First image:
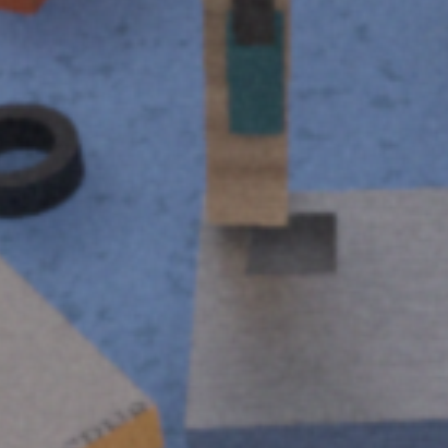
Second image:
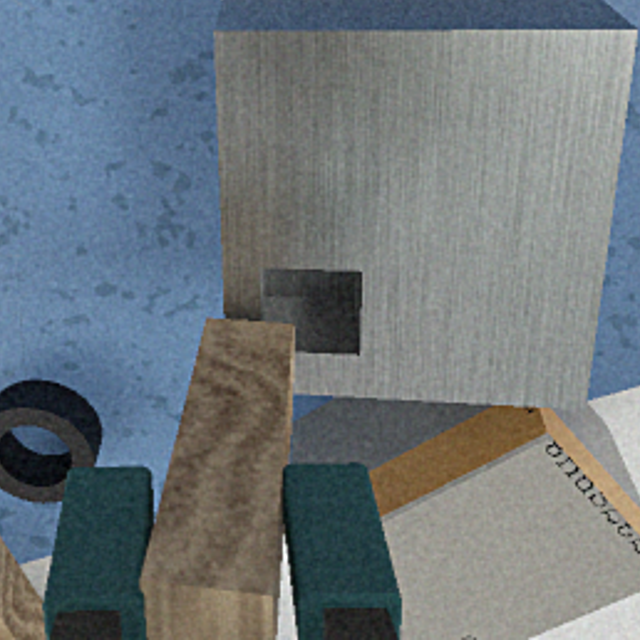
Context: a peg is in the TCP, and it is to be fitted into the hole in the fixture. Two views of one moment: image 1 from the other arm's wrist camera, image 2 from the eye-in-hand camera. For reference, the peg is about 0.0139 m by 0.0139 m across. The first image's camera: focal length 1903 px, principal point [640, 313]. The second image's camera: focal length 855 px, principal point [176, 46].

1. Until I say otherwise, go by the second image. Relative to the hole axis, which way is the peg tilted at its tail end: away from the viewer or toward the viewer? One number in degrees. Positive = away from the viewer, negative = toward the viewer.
-4
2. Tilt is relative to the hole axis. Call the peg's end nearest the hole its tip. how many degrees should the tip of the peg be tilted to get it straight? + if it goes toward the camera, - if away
+4°
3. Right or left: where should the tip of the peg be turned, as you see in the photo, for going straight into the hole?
left
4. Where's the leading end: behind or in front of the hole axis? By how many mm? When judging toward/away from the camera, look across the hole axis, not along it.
behind, 8.1 mm
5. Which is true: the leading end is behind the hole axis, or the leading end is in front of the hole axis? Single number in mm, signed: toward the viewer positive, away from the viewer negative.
-8.1
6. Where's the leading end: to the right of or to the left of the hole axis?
left
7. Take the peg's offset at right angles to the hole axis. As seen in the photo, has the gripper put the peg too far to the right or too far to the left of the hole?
It has put it too far to the left.
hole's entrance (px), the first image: [292, 243]
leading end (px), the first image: [248, 199]
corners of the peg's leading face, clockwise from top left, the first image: [211, 173], [288, 176], [286, 225], [207, 223]
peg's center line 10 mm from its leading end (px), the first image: [248, 155]
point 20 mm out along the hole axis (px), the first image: [284, 158]
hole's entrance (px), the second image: [310, 312]
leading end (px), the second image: [249, 358]
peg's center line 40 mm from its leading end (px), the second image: [218, 567]
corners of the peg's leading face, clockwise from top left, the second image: [206, 317], [293, 323], [293, 399], [208, 391]
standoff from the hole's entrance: 2.2 mm
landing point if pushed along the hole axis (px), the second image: [250, 349]
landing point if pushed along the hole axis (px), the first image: [249, 208]
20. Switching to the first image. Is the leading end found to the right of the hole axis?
no
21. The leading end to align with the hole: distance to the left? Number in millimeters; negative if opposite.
-6.9
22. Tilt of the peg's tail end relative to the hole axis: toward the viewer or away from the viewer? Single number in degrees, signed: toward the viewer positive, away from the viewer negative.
-2
